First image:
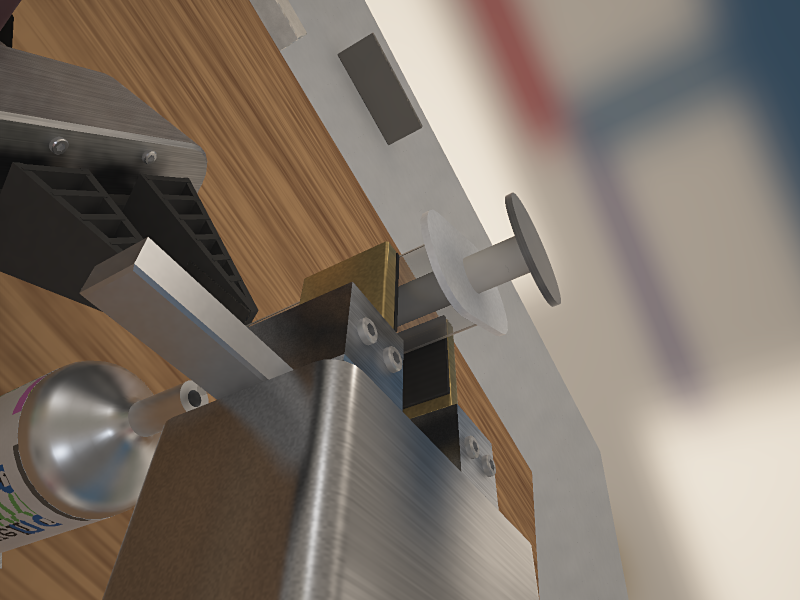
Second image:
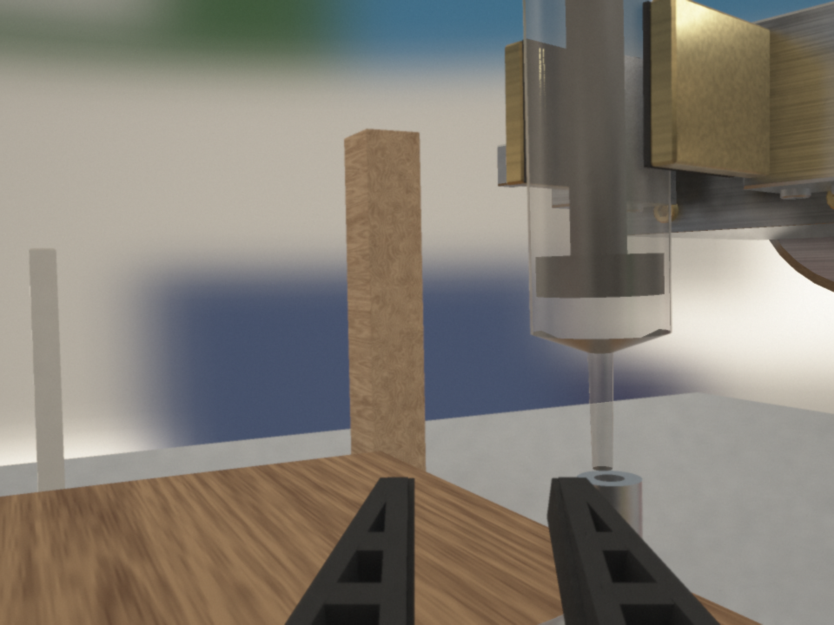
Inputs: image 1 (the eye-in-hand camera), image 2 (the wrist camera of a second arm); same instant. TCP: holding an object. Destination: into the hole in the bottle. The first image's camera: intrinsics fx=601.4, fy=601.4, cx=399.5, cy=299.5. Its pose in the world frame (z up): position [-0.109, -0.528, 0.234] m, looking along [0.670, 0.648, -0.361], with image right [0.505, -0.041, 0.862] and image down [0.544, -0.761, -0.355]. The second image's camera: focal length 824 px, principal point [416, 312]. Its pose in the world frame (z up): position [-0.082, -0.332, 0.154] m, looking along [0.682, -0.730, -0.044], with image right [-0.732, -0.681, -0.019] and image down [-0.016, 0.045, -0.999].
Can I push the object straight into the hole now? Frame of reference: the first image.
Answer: Not yet. Move the object 1.5 mm toward the bottom of the picture and 1.3 mm nearer to the camera. Then guide it straight in.
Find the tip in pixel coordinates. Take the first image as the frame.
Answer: [201, 389]
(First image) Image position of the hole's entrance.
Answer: [194, 398]
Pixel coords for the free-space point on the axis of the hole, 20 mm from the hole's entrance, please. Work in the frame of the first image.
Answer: [254, 374]
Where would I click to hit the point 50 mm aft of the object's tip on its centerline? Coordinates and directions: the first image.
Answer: [361, 322]
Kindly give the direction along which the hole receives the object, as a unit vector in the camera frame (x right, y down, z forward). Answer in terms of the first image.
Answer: [-0.86, 0.35, 0.36]
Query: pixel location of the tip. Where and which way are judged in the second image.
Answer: [602, 468]
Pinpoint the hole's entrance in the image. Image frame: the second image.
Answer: [609, 478]
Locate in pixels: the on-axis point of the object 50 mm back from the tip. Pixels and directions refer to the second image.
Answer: [596, 137]
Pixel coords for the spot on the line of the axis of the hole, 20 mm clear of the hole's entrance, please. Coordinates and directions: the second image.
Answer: [608, 348]
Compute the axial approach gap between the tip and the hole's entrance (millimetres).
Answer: 1.9 mm
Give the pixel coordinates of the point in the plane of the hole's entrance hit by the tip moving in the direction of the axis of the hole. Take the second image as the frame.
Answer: [602, 480]
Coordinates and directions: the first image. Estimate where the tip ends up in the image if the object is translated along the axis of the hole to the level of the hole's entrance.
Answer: [195, 391]
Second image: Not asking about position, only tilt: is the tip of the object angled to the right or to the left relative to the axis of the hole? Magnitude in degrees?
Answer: Right, 1°
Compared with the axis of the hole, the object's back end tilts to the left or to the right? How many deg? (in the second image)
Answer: Left, 1°
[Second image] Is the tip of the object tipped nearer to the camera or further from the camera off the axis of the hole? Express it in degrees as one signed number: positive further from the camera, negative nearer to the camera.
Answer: 1
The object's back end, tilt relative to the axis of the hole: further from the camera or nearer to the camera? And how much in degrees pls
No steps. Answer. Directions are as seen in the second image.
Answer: Nearer, 1°
